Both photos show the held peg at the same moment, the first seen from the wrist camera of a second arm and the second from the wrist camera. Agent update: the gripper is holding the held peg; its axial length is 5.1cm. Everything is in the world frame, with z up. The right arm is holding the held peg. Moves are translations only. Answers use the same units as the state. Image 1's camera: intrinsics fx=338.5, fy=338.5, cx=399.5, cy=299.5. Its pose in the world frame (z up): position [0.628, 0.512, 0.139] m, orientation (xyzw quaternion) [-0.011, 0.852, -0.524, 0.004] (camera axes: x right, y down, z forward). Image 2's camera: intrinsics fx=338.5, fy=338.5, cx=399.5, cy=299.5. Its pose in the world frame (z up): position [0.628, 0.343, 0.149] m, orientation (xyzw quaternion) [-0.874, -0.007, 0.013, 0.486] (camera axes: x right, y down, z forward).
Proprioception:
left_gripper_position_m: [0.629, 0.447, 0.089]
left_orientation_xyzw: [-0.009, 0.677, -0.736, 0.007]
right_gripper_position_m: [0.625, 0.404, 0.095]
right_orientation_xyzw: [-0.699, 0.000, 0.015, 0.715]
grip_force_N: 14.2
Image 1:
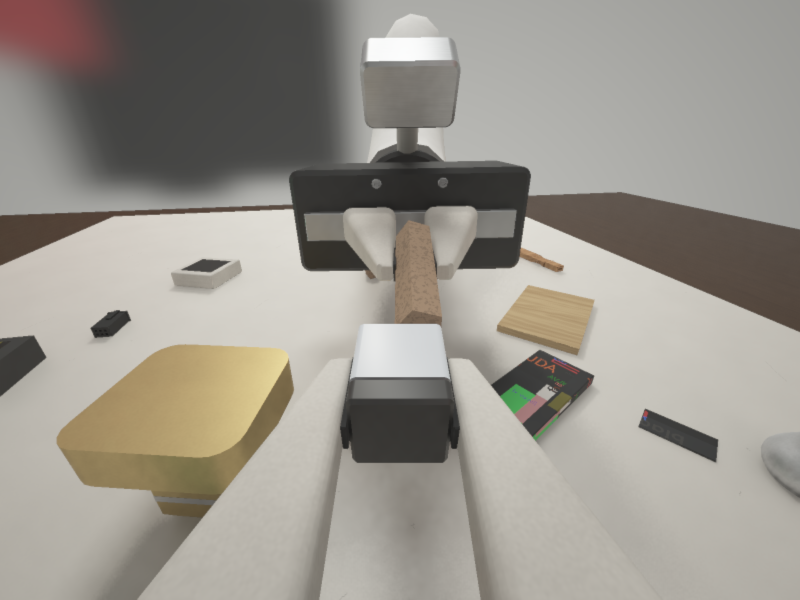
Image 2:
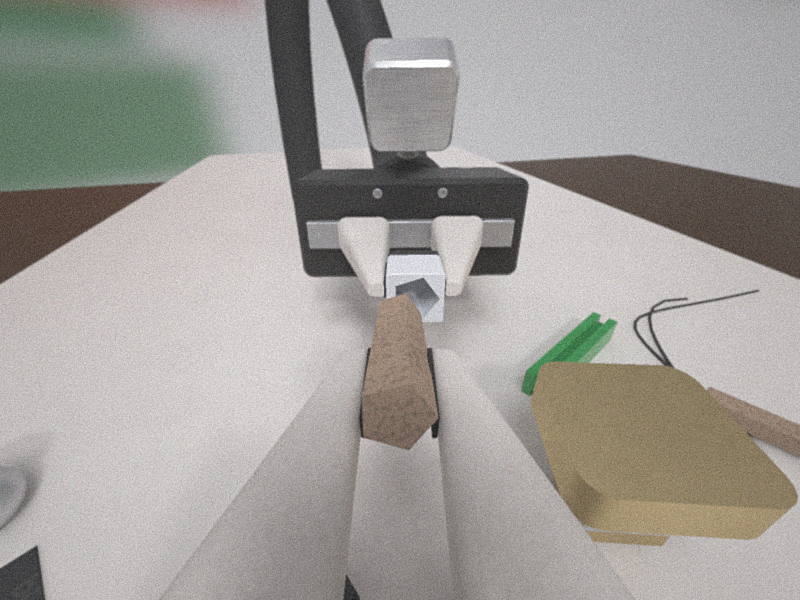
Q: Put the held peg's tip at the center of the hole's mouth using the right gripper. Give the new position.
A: [0.630, 0.415, 0.094]
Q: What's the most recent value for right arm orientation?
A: [-0.699, 0.000, 0.015, 0.715]
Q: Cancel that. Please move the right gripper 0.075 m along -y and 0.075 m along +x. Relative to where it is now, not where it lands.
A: [0.075, -0.075, 0.000]
